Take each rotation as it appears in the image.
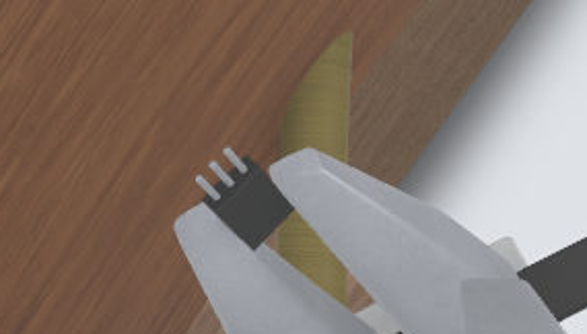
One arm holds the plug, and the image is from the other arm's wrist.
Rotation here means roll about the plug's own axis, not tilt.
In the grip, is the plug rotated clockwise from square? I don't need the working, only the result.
no

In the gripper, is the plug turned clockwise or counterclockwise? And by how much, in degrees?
counterclockwise, 21°
